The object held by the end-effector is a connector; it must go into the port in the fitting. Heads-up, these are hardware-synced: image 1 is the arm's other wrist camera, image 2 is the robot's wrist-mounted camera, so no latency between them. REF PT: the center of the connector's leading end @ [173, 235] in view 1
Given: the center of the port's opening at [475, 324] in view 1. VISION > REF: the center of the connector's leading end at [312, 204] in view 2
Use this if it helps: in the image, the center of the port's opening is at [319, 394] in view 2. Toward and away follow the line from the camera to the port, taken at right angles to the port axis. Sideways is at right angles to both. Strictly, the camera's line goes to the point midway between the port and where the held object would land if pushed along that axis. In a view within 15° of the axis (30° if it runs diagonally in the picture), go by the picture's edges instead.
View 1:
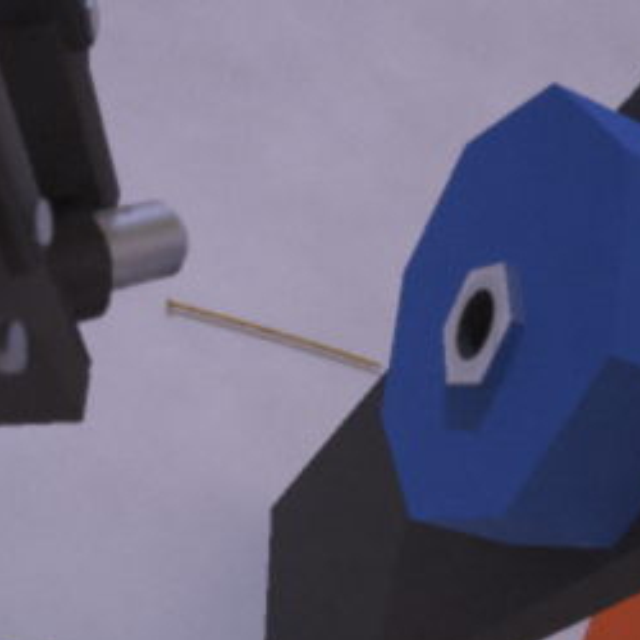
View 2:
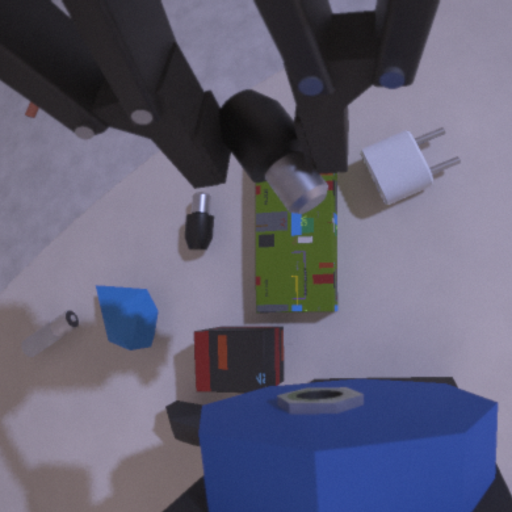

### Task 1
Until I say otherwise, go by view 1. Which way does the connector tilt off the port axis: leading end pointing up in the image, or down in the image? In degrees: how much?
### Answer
up, 23 deg

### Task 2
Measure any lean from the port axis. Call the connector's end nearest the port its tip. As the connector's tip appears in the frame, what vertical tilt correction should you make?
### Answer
Tip tilted down

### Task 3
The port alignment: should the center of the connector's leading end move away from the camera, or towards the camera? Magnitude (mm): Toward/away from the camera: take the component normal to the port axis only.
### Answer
away, 0.3 mm
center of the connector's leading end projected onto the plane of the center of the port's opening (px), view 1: [477, 319]

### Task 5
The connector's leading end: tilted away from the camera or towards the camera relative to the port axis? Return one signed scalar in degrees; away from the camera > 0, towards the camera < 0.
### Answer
24

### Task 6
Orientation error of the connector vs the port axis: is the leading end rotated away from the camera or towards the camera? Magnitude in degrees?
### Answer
away, 24 deg
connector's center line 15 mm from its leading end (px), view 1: [74, 259]
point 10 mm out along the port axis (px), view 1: [416, 305]
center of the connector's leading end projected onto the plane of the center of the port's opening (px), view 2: [320, 395]
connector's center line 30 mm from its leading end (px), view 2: [246, 116]
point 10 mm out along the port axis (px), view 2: [317, 354]
